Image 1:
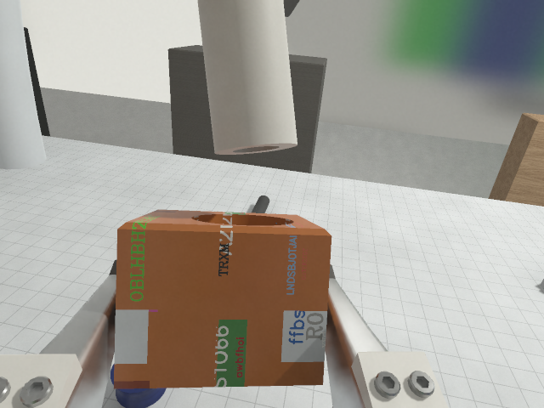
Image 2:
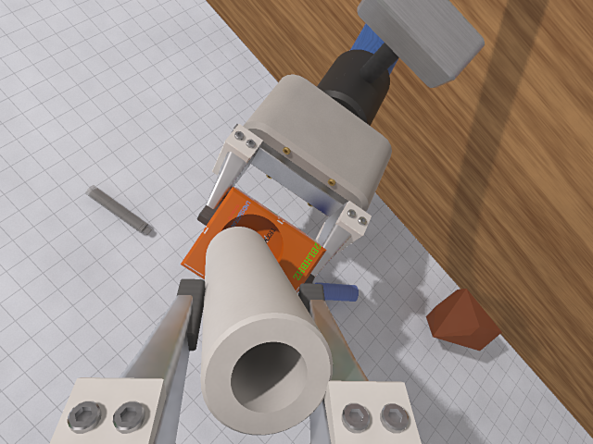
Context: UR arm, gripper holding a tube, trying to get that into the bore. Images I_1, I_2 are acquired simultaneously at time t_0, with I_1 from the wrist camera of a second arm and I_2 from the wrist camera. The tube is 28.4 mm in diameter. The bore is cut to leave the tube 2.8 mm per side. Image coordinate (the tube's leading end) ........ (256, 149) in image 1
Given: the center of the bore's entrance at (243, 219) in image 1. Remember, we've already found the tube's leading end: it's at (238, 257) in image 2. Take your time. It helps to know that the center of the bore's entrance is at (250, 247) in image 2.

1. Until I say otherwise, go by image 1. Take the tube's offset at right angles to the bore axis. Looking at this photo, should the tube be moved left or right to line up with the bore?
It should be moved left.
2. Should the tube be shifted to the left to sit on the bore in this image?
Yes
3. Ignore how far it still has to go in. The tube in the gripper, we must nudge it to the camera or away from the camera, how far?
To the camera, 4 mm.
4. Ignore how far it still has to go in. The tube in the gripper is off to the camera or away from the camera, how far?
Away from the camera, 4 mm.
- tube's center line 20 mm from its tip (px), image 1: (250, 90)
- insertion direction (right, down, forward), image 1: [-0.05, 1.00, 0.06]
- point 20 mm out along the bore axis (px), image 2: (249, 253)
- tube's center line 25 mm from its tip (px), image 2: (242, 274)
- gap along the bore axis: 24 mm
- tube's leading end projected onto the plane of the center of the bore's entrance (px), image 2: (240, 249)
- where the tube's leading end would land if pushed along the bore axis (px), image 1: (253, 218)
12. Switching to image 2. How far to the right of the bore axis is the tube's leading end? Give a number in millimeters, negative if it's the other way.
-5
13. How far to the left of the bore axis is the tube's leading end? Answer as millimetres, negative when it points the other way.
+5
